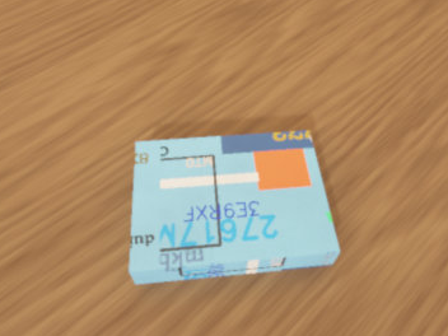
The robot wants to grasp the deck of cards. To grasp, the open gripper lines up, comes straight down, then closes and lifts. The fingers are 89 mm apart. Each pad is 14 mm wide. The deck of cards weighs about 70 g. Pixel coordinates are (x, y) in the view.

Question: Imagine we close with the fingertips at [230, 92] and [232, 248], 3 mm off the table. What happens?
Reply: A finger hits the deck of cards on the way in.
